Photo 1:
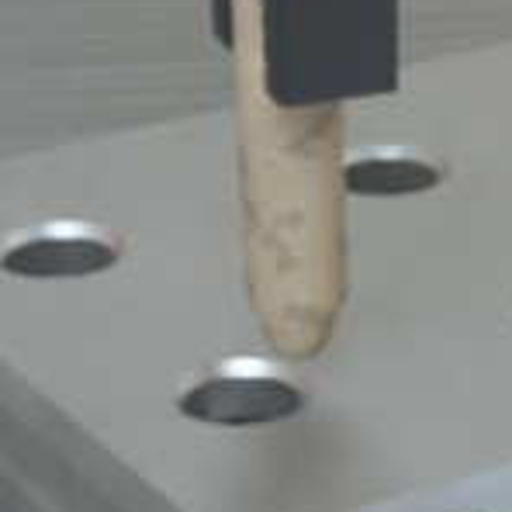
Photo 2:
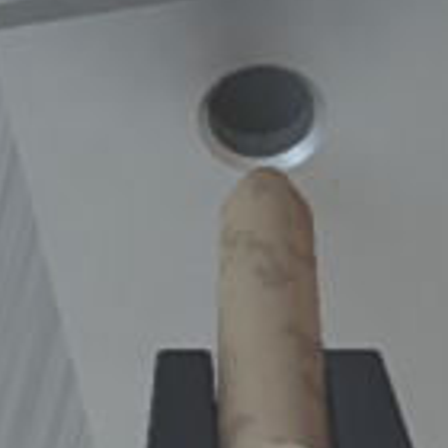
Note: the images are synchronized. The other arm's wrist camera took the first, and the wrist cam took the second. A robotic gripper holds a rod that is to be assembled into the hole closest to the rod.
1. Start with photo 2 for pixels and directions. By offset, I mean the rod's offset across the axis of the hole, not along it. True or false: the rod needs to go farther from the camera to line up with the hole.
False
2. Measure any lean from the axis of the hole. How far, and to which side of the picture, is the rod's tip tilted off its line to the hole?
4° to the right
